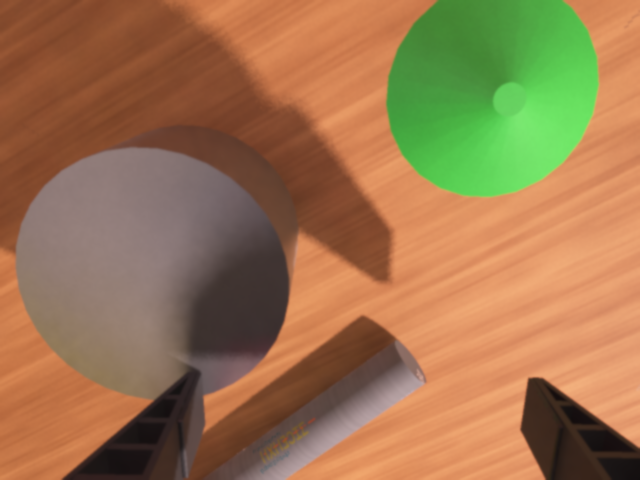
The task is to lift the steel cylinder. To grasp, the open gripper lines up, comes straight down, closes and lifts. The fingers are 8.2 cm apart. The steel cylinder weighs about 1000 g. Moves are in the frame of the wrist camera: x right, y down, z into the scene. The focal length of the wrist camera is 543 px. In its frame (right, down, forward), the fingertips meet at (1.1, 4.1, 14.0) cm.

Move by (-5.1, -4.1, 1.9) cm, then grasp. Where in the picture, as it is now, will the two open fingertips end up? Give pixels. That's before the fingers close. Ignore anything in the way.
(43, 239) and (323, 242)

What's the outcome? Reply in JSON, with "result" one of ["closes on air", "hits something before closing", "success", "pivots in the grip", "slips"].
{"result": "success"}

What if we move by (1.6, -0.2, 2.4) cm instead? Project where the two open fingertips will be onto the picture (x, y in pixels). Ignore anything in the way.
(272, 369) and (545, 373)
